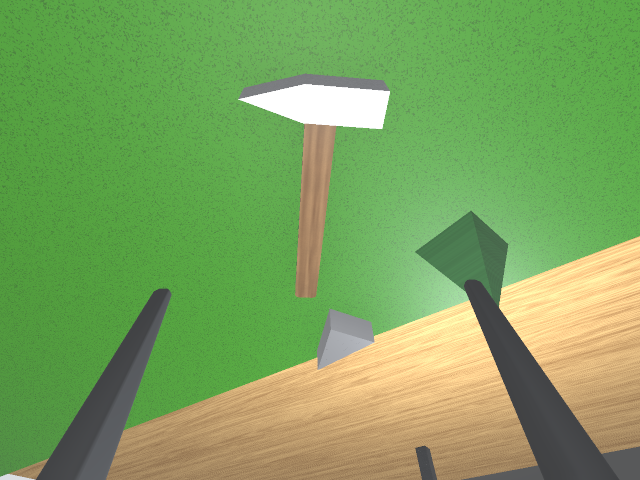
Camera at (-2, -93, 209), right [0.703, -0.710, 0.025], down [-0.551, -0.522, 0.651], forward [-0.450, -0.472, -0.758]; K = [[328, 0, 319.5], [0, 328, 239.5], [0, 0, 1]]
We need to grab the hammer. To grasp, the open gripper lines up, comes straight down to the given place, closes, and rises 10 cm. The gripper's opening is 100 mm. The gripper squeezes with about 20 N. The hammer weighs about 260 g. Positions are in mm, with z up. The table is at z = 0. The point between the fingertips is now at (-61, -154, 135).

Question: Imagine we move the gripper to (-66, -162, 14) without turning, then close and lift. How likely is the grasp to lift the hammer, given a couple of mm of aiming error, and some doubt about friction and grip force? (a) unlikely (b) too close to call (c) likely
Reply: b

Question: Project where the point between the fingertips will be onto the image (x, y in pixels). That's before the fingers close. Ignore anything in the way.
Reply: (318, 152)

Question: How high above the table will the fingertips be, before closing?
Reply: 14 mm
